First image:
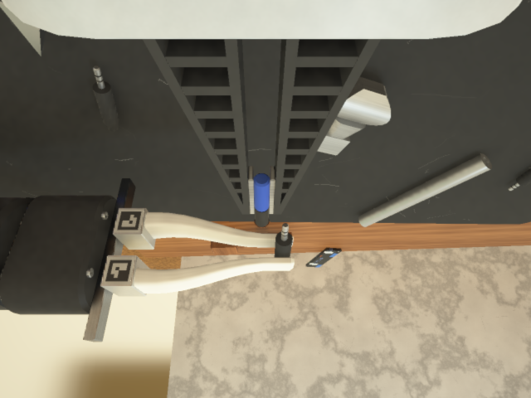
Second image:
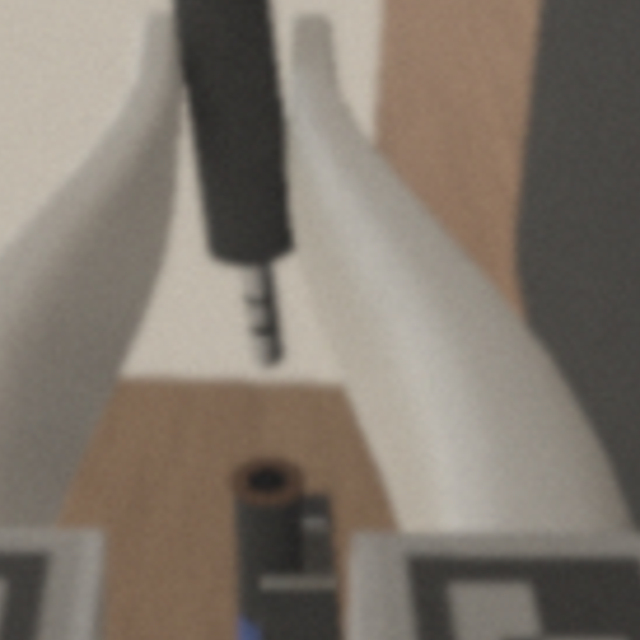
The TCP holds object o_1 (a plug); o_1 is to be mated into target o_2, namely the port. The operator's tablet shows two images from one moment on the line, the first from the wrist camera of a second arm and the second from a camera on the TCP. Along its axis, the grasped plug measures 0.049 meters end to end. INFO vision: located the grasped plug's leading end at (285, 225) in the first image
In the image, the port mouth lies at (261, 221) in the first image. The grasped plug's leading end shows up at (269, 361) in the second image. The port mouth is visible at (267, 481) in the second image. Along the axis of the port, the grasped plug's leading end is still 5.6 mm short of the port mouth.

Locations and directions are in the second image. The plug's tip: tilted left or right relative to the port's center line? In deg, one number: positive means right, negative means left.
5

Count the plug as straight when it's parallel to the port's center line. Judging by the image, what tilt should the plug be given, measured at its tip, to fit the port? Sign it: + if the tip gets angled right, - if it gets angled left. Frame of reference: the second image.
-5°

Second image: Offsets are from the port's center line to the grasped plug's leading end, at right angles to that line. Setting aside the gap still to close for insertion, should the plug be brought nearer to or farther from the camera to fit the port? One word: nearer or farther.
nearer

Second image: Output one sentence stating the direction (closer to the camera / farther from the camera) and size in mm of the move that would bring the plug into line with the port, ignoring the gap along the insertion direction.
Move it 12 mm closer to the camera.
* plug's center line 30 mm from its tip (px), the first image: (282, 251)
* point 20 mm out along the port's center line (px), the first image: (261, 237)
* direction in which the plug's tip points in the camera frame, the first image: [0.00, -0.58, -0.81]
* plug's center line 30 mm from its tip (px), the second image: (234, 100)
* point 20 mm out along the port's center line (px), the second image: (263, 303)
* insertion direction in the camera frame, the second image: [0.02, 0.94, 0.34]
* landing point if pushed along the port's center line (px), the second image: (270, 407)
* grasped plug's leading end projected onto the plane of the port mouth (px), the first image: (286, 220)

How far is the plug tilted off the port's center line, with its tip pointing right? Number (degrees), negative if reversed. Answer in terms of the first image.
-1
